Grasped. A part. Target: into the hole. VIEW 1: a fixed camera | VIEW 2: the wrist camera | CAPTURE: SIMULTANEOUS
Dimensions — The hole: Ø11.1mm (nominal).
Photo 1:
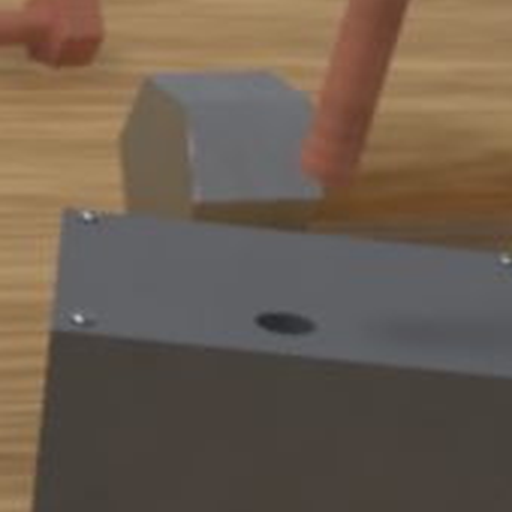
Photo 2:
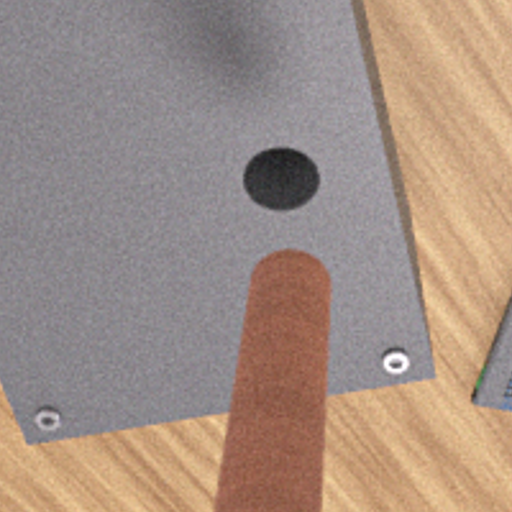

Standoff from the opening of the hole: 28.7 mm
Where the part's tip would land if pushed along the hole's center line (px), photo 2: [288, 158]
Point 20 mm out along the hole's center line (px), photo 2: [281, 265]
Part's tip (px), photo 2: [290, 285]
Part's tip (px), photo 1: [325, 176]
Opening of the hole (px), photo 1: [285, 323]

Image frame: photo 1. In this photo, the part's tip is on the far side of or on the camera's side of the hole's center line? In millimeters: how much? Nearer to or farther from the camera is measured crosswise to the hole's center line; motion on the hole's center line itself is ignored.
Camera's side, 1.5 mm

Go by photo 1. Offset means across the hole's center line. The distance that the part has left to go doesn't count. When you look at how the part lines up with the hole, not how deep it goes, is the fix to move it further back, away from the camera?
Yes

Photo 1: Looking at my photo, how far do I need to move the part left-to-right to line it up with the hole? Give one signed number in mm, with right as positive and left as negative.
-3.5 mm

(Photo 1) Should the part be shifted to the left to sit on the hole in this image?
Yes
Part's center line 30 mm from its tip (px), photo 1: [374, 15]
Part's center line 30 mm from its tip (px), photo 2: [275, 433]
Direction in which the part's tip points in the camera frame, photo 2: [0.10, -0.35, 0.93]
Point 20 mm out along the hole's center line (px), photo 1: [299, 218]

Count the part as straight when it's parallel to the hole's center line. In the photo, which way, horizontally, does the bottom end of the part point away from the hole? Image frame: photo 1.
Left

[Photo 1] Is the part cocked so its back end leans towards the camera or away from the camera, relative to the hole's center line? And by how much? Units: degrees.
Away, 2°
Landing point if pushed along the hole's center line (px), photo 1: [304, 329]
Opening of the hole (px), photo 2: [281, 179]
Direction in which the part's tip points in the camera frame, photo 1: [-0.26, 0.91, 0.32]

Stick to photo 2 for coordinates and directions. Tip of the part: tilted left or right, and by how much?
Right by 3°

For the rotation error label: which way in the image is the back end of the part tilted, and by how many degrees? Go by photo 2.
Left, 3°
